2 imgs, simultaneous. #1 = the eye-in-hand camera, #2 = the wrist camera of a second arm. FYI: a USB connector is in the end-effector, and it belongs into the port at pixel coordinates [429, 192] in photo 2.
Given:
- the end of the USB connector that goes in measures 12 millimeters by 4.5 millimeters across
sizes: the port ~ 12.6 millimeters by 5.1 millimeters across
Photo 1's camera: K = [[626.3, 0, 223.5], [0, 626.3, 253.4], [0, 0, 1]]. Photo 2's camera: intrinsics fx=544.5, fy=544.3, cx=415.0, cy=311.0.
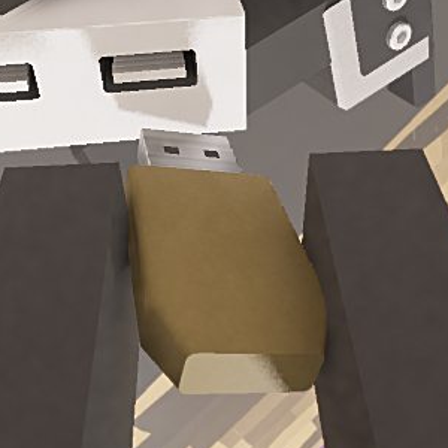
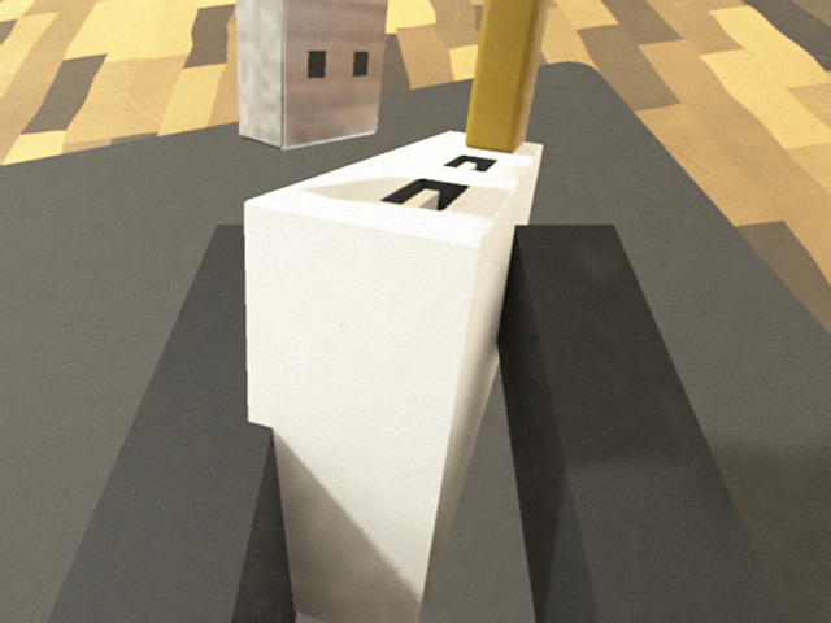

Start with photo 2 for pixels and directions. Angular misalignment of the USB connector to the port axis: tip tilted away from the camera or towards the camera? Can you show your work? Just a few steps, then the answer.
If it were straight, the USB connector would be seen about 83° from end-on
It's seen about 78° from end-on
Its rear end leans 83 - 78 = 5° towards the camera, so its tip points away from the camera
So: Away
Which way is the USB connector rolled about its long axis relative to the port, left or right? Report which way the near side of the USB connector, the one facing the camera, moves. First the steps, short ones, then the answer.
Across its tip, its midline runs from (292, 129) to (335, 141)
Matched to the port, that would run from (288, 130) to (339, 140)
So it's rolled about 15° left
So: Left
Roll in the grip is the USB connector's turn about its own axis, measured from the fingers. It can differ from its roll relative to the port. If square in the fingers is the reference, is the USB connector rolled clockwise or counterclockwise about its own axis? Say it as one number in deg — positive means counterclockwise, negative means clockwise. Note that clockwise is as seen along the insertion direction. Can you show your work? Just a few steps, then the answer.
Across its tip, its midline runs from (292, 129) to (335, 141)
Square in the fingers, that would run from (288, 130) to (339, 140)
So it's rolled about 14° clockwise
So: -14
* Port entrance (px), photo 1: (149, 71)
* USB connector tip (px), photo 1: (182, 146)
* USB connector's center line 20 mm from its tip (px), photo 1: (208, 231)
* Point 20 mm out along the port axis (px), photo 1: (155, 154)
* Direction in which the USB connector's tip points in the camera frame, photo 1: [-0.20, -0.61, 0.76]
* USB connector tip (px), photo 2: (313, 135)
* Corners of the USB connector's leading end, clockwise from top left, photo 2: (237, 137), (337, 122), (377, 133), (282, 151)
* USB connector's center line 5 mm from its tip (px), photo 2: (316, 69)
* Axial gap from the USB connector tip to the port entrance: 3.7 mm
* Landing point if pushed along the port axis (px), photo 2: (312, 181)
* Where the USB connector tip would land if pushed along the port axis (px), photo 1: (180, 132)
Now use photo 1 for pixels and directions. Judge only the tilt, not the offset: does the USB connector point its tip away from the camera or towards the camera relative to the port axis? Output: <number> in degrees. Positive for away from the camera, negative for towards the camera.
3
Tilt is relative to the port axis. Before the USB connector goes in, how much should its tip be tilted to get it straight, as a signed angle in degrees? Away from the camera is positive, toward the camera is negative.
-3°
